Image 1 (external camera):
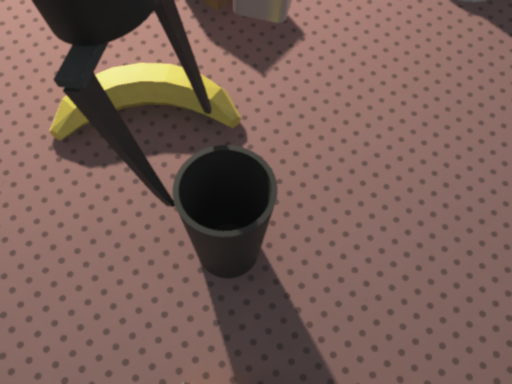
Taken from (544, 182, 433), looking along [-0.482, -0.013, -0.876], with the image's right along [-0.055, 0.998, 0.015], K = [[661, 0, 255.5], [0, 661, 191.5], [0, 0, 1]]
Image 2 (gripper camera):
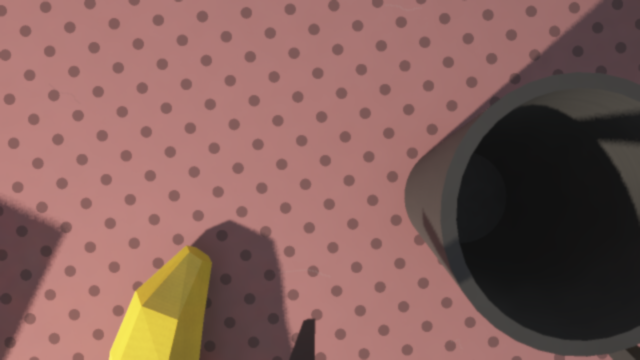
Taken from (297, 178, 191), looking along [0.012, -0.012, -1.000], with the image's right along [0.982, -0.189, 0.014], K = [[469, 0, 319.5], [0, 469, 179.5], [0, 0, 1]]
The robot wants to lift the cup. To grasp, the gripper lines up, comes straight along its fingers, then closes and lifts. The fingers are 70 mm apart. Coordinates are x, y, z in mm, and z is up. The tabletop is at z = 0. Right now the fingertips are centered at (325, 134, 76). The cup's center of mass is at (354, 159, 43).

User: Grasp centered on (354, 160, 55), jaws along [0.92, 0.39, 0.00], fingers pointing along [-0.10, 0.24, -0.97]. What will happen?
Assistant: It's held firmly, and lifts cleanly.
